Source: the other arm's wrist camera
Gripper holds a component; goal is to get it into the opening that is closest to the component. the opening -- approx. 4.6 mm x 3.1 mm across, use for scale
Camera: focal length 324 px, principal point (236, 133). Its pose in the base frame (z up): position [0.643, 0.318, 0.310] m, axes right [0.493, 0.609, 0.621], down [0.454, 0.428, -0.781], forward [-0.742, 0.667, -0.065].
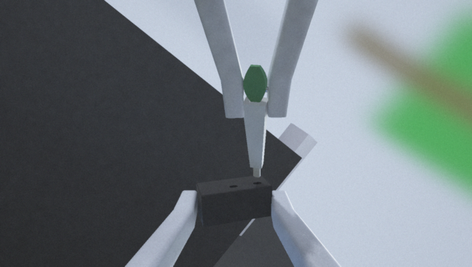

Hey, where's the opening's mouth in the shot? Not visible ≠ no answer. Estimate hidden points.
(257, 183)
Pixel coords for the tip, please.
(256, 175)
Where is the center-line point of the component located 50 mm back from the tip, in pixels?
(255, 97)
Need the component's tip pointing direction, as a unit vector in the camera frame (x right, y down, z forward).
[0.05, 0.83, 0.56]
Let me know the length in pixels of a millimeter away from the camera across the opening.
0.7
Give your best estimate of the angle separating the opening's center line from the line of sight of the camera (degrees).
69 deg
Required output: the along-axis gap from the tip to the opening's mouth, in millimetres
3.6 mm
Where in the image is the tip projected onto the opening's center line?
(257, 177)
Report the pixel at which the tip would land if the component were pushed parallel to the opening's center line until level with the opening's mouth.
(257, 181)
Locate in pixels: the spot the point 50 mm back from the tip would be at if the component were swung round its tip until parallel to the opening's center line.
(254, 86)
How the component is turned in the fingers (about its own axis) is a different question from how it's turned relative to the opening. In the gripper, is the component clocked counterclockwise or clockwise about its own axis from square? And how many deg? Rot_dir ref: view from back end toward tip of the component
Can't tell exactly from this view: somewhere between 37 deg clockwise and 27 deg counterclockwise. I'd look again from closer, or from another side.
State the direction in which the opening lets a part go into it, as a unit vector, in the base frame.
[0.30, 0.59, -0.75]
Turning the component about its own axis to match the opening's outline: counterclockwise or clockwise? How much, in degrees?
Can't tell exactly from this view: probably between 21 deg counterclockwise and 85 deg counterclockwise. A closer look or another angle would help.
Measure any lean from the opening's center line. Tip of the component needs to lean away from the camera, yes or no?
No
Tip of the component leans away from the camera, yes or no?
Yes
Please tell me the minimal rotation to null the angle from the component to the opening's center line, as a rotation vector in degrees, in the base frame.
[-11, -12, -14]
